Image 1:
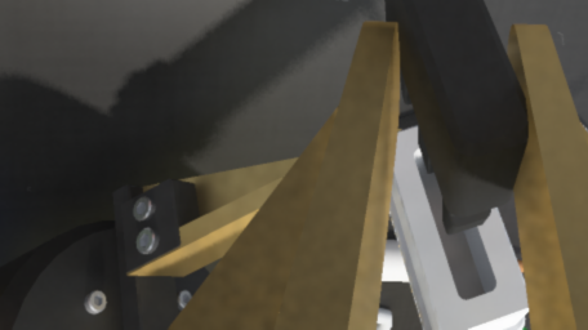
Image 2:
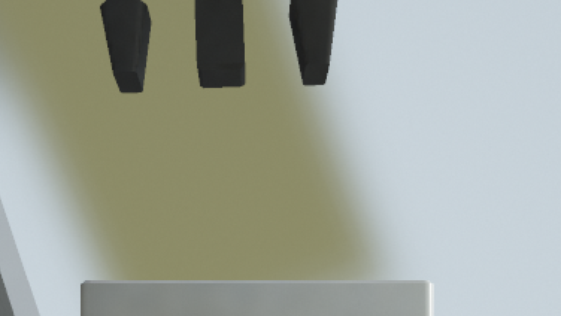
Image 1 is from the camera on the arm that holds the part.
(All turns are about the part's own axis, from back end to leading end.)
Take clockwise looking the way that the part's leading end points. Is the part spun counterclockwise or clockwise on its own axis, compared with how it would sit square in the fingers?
Counterclockwise
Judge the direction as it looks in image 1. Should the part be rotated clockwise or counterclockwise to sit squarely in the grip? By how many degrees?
Clockwise, 18.7 degrees
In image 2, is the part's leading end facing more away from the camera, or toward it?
Toward
